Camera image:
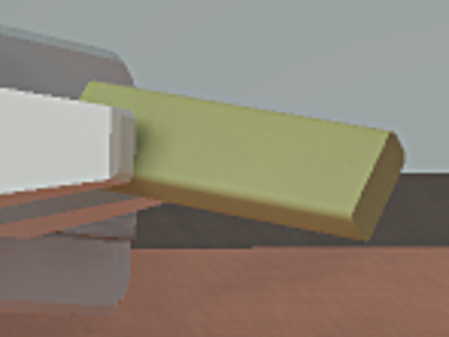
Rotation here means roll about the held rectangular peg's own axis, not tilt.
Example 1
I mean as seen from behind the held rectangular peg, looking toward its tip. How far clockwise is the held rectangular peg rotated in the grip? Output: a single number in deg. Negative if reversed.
-31
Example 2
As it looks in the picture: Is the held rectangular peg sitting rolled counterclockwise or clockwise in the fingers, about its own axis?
Clockwise
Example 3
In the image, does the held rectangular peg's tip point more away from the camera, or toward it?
Toward
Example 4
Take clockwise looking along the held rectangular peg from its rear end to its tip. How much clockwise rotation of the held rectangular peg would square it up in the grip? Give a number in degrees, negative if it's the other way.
+31
